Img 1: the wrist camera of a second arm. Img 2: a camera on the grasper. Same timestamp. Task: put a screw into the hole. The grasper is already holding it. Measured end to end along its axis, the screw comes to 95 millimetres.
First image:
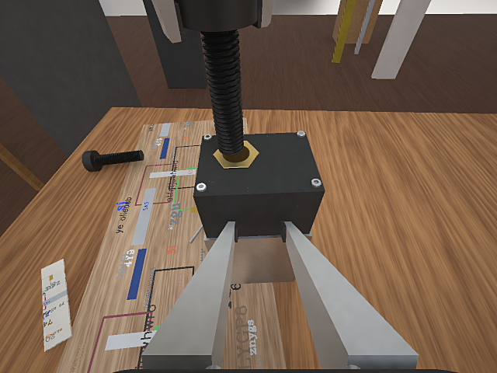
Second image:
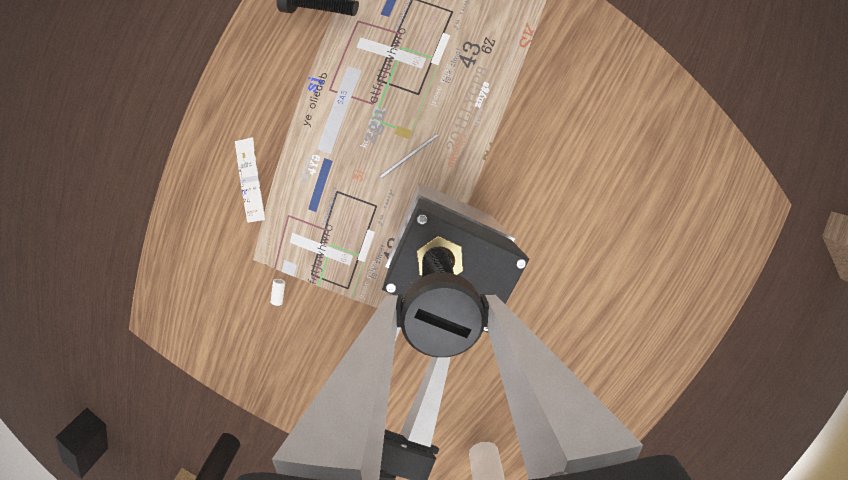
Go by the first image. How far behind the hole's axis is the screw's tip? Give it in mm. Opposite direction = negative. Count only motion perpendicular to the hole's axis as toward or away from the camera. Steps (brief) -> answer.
The first image: tip at [231, 147], hole at [236, 153]
The second image: tip at [436, 260], hole at [440, 261]
Let g be the gap along the axis, d the offset away from the first image's camera, and s the offset to the right in the first image
s ≈ -3.4 mm
In the first image it looks 4.4 mm out along the axis: 0.76 g + 0.65 d + 0.01 s = 4.4
In the second image it looks -0.7 mm out along the axis: 0.3 g - 0.83 d + 0.47 s = -0.7
Solving: g = 5.2 mm, d = 0.8 mm
So: 0.8

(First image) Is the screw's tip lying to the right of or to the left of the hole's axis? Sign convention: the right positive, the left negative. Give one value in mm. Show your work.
Tip at [231, 147], hole at [236, 153]
Gap along the axis ≈ 5.2 mm
Pushed straight in, it lands at [231, 152]
Its miss has a component of 4.4 px to the left
Scale that way ≈ 1.3 px/mm
Offset = 4.4 / 1.3 = 3.4 mm
So: -3.4
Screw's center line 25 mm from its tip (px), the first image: [228, 118]
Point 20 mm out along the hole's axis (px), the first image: [234, 131]
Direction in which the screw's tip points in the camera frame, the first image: [0.02, 0.65, 0.76]
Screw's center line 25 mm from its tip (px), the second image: [437, 272]
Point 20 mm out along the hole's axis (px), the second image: [441, 270]
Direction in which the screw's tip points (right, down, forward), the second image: [0.00, -0.24, 0.97]
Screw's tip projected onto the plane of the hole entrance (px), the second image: [436, 258]

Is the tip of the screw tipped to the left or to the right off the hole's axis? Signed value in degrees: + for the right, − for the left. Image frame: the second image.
0

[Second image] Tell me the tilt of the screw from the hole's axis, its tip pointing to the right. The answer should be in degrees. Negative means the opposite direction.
0
